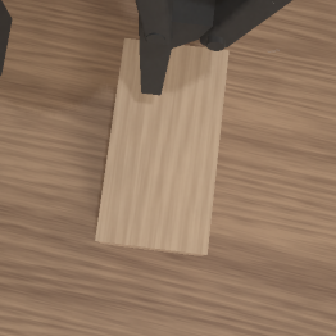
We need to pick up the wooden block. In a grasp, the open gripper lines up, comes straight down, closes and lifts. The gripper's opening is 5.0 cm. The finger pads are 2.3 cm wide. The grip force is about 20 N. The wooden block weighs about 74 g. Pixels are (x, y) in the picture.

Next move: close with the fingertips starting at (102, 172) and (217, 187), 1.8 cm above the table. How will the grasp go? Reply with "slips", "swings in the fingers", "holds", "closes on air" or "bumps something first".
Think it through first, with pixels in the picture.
Way in: clear.
The fingers overlap it by 1.6 cm from their tips.
Width at the pads: 4.3 cm
Once gripped, the pads press on it head-on.
Weight: about 74 g
Center of mass: (162, 152), 1.2 cm horizontally from the middle of where it's gripped
The pads can hold that.
Answer: holds
